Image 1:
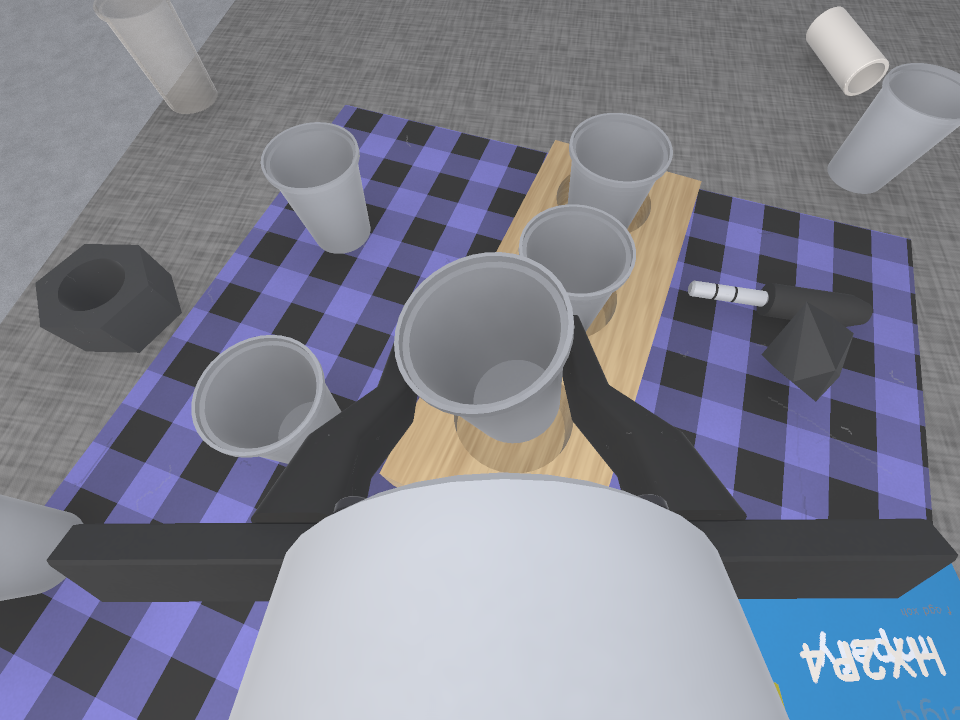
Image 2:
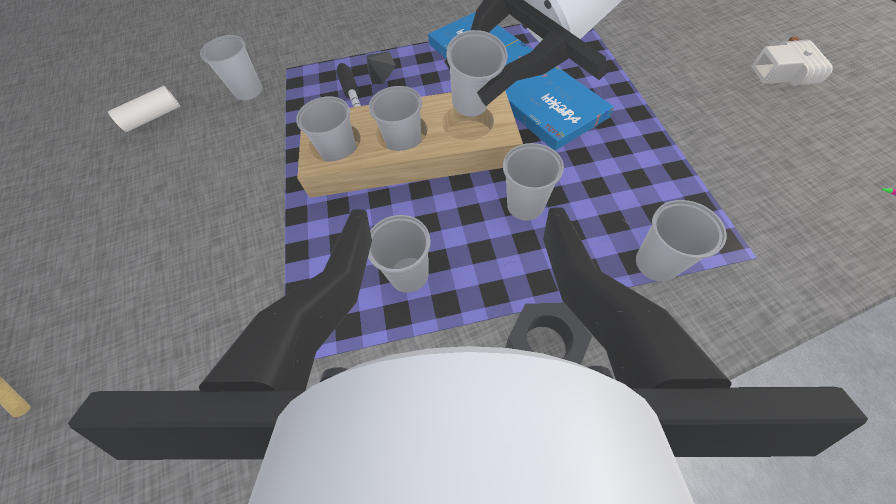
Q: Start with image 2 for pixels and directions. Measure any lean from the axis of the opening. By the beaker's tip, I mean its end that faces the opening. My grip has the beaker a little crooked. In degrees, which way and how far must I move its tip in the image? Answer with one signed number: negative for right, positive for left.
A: -6°

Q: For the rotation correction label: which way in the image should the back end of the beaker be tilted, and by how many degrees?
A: Left, 6°

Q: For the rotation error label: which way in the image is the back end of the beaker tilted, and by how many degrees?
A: Right, 6°

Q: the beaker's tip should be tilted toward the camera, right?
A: yes

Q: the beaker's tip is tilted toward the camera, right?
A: no

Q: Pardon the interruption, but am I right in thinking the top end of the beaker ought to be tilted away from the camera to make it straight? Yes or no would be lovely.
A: Yes

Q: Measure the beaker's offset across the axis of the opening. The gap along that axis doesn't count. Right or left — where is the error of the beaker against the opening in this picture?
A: Right

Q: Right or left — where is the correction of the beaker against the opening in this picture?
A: Left
